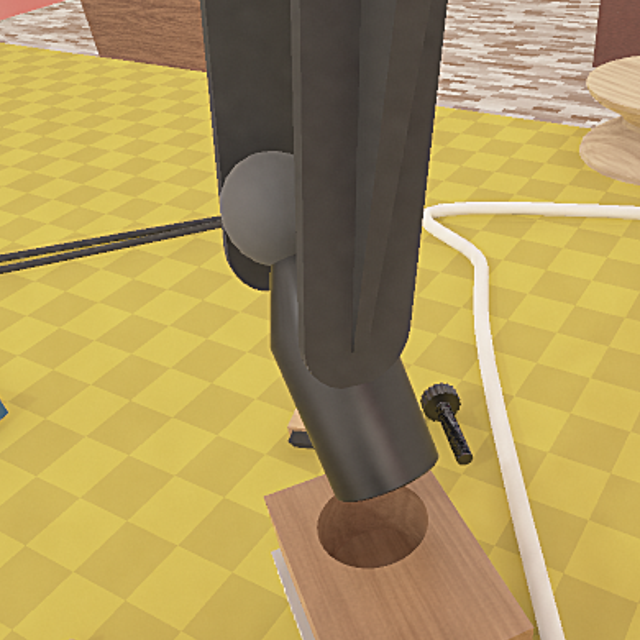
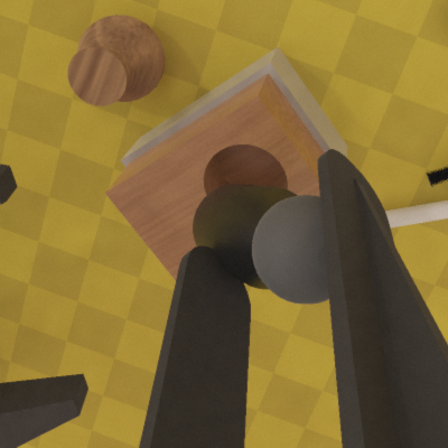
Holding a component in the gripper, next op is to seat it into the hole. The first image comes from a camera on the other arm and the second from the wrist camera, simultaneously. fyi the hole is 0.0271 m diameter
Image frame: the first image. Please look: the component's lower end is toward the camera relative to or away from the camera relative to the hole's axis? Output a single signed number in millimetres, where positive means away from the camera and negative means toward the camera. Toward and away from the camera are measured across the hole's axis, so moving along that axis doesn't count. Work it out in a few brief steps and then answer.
The first image: leading end at [387, 476], hole at [372, 521]
The second image: leading end at [233, 226], hole at [245, 183]
Let g be the gap along the axis, d the offset away from the first image's camera, and s the offset to the right in the first image
s ≈ 4.9 mm
In the first image it looks 9.2 mm out along the axis: 0.63 g + 0.78 d - 0.02 s = 9.2
In the second image it looks 12.8 mm out along the axis: 0.46 g - 0.55 d + 0.7 s = 12.8
Solving: g = 17.6 mm, d = -2.3 mm
Final answer: -2.3

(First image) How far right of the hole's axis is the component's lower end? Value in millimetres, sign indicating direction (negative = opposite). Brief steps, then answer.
Leading end at [387, 476], hole at [372, 521]
Gap along the axis ≈ 17.6 mm
Pushed straight in, it lands at [394, 526]
Its miss has a component of 20.5 px right
Scale that way ≈ 4.15 px/mm
Offset = 20.5 / 4.15 = 4.9 mm
Final answer: 4.9

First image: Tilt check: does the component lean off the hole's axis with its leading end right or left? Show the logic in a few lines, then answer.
Leading end at [387, 476]
50 mm back along its center line: [297, 260]
If it were straight, that would be at [363, 281]
The difference has a component of 65.0 px left
At about 5.32 px/mm, that's 65.0 / 5.32 = 12.2 mm
Its tail end leans asin(12.2 / 50) = 14° that way, so its leading end points right
Final answer: right

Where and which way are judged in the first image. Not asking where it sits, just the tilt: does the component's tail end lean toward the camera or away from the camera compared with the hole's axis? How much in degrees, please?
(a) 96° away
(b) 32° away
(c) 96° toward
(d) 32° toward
b
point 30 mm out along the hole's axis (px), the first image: [358, 433]
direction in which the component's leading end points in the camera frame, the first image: [0.36, 0.90, 0.23]
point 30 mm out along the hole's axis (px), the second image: [227, 231]
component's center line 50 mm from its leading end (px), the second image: [289, 243]
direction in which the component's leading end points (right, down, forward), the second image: [-0.30, 0.09, 0.95]
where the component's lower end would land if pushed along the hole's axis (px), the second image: [243, 199]

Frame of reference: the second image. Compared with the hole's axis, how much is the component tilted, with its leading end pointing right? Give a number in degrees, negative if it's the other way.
-15

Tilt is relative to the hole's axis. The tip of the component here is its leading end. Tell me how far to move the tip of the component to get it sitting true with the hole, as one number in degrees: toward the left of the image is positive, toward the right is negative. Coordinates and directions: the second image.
-15°
